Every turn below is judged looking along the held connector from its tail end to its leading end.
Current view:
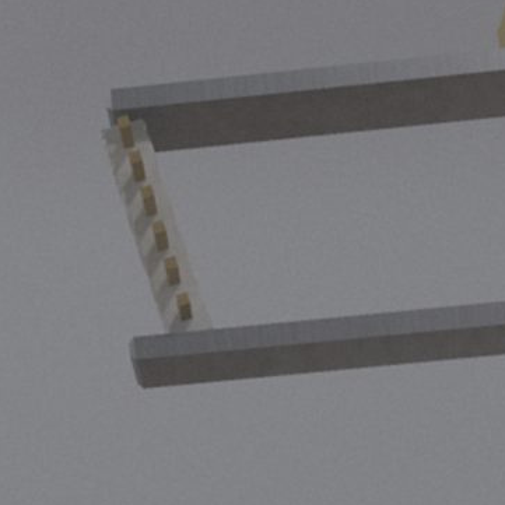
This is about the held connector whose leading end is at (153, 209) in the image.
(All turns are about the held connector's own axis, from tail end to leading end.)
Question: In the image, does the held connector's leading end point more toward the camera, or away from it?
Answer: Toward
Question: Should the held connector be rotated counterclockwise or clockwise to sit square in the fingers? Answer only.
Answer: Counterclockwise
